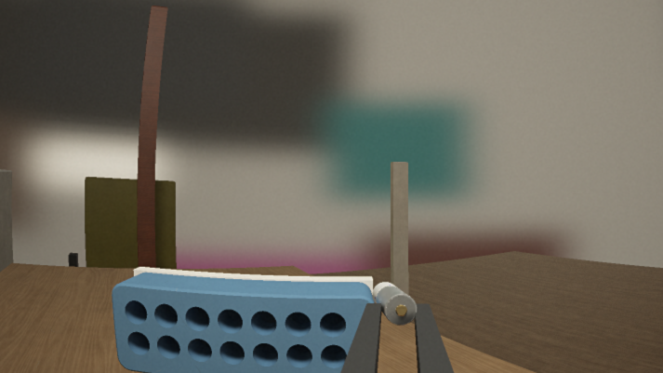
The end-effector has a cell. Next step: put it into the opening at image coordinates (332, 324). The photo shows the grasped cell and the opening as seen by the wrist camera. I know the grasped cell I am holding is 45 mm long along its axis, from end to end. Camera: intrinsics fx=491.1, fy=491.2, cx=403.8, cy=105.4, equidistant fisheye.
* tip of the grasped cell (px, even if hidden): [385, 294]
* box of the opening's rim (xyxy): [319, 312, 346, 336]
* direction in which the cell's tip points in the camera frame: [-0.15, 0.26, 0.95]
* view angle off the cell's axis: 9 degrees
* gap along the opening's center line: 4.9 mm
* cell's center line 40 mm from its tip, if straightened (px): [396, 322]
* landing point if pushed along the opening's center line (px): [384, 291]
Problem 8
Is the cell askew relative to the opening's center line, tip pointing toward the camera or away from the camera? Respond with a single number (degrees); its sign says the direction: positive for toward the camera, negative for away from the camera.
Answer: -7
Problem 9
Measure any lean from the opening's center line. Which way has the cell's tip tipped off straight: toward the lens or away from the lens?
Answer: Away from the lens, by 7°.
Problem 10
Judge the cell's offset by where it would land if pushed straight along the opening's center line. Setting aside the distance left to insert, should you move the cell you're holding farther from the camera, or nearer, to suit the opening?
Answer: Farther
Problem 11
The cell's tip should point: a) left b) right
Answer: b
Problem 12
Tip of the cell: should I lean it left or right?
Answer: Right.
